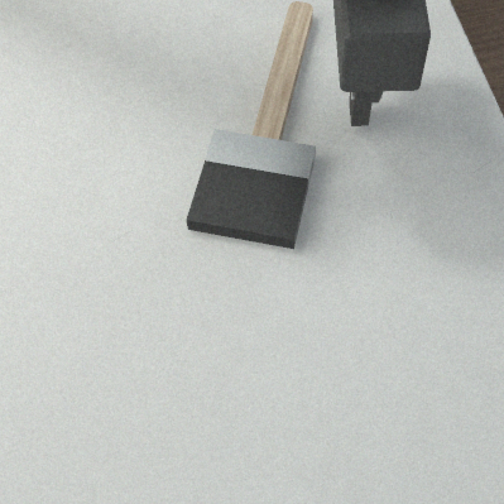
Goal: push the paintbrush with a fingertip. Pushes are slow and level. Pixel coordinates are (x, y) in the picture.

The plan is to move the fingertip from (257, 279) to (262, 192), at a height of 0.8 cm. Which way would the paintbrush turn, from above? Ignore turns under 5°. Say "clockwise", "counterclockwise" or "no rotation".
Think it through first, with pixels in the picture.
In the picture, it goes mostly up.
The center of mass is at (264, 144).
The push's line passes through the center of mass.
Pushing up, through the center of mass, slides it with almost no turn.
Answer: no rotation
